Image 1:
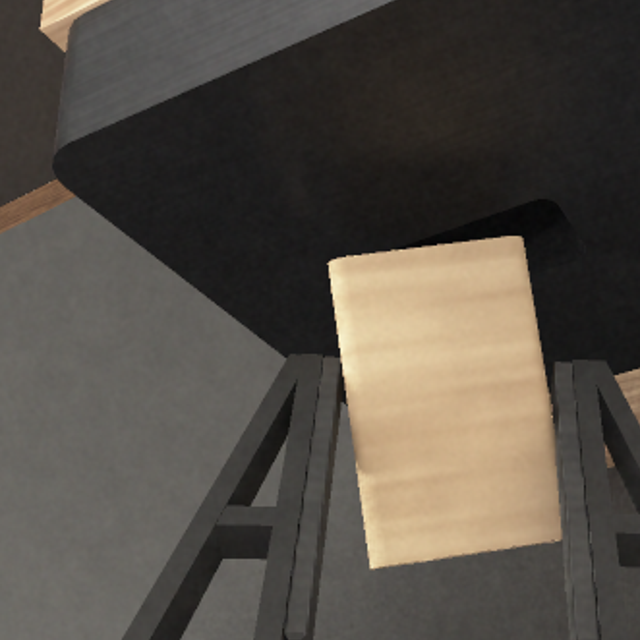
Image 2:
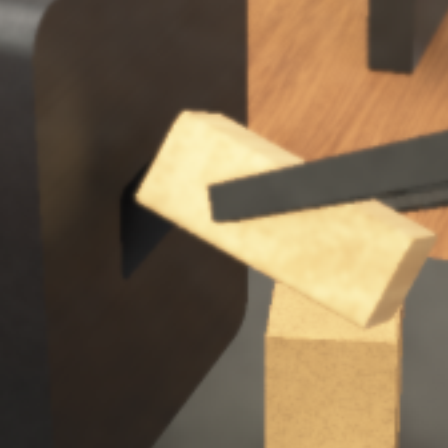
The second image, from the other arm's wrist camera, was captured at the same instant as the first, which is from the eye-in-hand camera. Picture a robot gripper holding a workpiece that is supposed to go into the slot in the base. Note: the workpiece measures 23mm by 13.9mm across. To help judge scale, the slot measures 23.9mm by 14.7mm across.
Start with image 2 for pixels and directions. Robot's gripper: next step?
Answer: Swing the workpiece's tail end 19 degrees toward the top of the picture and 6 degrees to the near side, pivoting on its tip. Twist it 27 degrees counterclockwise, as seen from its tail end. Shift the workpiece 6.9 mm toward the bottom of the picture and 8.6 mm to the far side. Then guide it straight in.
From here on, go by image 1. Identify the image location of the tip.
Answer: [424, 262]
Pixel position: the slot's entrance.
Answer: [485, 255]
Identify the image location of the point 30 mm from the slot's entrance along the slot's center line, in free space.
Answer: [507, 465]
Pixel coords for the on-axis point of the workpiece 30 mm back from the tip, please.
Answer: [461, 508]
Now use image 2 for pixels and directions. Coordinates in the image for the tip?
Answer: [179, 156]
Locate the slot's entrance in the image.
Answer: [154, 202]
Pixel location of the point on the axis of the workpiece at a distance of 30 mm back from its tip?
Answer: [367, 262]
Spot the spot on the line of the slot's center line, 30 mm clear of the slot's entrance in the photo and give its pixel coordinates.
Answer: [354, 237]
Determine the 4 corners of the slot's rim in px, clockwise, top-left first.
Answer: [185, 121], [186, 210], [122, 285], [118, 193]
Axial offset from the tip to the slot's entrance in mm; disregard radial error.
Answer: 5.9 mm
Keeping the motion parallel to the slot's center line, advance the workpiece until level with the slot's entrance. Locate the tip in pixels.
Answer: [141, 150]
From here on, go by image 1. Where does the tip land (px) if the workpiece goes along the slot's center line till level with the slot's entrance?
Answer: [421, 223]
